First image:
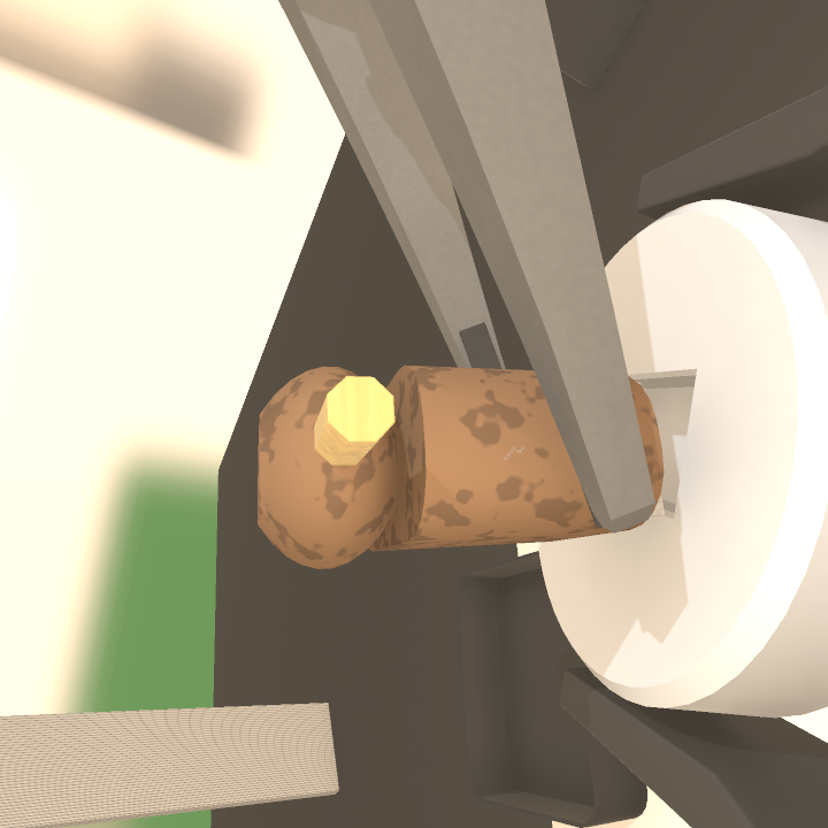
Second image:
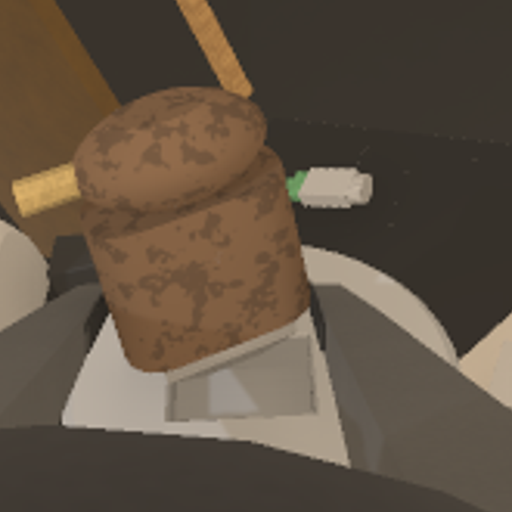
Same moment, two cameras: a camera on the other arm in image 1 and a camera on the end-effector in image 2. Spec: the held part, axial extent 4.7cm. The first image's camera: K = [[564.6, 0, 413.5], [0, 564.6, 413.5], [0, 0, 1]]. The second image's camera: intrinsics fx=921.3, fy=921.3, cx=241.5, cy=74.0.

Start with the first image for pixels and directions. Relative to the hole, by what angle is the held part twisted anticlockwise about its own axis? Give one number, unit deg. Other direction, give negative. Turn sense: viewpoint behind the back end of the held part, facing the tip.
18
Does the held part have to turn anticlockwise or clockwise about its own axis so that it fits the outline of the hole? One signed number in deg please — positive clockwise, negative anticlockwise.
18
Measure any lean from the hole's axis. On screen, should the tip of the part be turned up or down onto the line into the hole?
down
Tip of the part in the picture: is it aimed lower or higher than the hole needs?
higher
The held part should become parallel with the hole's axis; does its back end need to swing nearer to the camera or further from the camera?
Further
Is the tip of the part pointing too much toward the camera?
No
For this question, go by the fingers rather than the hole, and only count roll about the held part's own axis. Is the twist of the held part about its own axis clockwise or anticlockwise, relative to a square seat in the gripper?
Anticlockwise
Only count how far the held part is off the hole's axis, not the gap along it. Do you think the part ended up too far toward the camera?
Yes
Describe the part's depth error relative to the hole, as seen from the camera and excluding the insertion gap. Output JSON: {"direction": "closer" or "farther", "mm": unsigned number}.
{"direction": "closer", "mm": 2}
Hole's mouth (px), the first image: (630, 437)
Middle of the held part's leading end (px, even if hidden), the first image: (626, 465)
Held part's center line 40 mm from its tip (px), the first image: (325, 469)
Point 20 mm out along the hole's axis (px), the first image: (491, 415)
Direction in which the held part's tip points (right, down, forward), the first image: [0.96, 0.01, 0.27]
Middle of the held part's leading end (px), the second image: (226, 352)
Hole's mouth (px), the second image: (240, 374)
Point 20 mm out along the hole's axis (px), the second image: (232, 286)
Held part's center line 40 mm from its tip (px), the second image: (169, 149)
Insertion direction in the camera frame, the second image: [0.06, 0.86, 0.51]
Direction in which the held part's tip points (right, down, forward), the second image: [0.21, 0.90, 0.38]
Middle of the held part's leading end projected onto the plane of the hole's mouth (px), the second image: (227, 357)
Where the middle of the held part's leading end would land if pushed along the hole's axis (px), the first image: (635, 466)
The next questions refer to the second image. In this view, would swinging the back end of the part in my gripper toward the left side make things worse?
Yes
